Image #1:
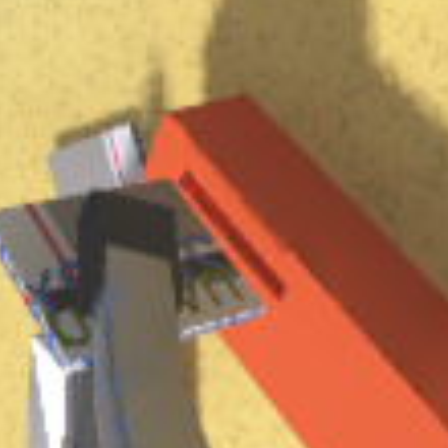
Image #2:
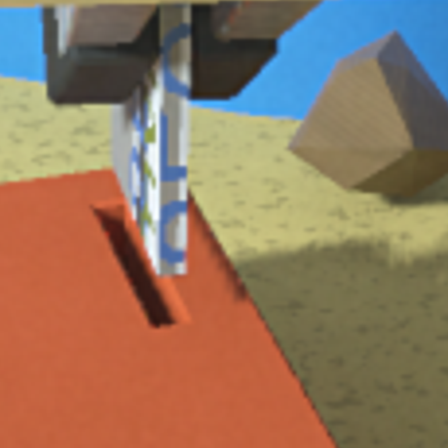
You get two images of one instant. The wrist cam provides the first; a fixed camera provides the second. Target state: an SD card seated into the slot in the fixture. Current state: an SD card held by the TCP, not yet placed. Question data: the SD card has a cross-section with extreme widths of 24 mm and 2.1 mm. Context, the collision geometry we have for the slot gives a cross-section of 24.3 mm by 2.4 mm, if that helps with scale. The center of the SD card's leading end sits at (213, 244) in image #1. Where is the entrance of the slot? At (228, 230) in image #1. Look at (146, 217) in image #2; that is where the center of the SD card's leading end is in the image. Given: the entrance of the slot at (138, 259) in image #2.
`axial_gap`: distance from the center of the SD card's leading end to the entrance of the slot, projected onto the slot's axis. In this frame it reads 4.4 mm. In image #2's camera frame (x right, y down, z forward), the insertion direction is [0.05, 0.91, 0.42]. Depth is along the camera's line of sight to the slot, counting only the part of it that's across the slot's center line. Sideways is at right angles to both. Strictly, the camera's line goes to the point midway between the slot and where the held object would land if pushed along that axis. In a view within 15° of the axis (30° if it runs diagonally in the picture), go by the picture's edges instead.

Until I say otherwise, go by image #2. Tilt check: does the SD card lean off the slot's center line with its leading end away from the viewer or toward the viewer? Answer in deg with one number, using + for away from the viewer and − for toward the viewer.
-2
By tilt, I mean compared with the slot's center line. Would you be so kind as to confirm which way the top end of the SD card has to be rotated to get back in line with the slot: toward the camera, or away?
Toward
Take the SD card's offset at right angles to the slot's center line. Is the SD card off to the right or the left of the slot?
It's off to the right.
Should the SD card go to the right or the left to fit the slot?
It should go to the left.
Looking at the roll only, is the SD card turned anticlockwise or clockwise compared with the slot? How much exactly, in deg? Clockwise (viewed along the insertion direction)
3° clockwise
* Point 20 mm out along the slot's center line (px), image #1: (115, 265)
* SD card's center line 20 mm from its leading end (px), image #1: (98, 270)
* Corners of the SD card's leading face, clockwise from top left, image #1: (170, 177), (267, 306), (260, 317), (165, 187)
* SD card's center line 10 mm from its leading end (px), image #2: (148, 99)
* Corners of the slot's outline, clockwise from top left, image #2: (94, 203), (123, 199), (186, 320), (155, 325)
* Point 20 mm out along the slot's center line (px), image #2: (120, 26)
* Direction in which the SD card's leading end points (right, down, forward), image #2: [-0.03, 0.92, 0.39]
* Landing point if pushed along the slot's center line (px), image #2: (150, 267)
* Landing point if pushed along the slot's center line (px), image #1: (237, 236)
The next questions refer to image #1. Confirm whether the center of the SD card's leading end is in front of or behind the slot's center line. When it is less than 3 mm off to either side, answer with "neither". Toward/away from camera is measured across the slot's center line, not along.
neither
